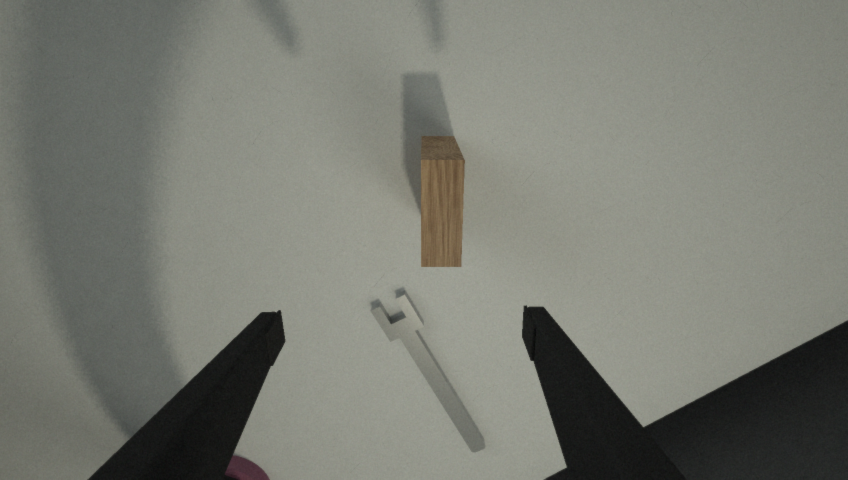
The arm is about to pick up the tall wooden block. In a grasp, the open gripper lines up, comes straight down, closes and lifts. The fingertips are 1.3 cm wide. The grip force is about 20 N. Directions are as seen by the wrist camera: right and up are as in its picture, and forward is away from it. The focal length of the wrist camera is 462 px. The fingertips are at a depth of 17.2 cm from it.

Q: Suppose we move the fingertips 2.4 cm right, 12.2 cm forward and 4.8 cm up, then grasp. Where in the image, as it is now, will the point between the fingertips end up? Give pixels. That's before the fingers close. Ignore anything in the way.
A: (449, 213)

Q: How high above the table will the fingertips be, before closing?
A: 9.7 cm

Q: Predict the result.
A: It's held firmly, and lifts cleanly.

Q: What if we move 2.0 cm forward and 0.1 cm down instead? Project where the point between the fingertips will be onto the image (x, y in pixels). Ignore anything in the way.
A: (404, 317)

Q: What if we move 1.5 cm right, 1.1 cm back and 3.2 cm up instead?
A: (444, 237)

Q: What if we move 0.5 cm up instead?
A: (402, 310)

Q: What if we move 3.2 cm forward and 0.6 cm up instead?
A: (406, 297)

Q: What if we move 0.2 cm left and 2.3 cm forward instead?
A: (400, 313)

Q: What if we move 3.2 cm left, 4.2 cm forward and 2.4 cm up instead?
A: (338, 255)

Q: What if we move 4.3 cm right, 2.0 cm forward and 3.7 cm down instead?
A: (509, 403)
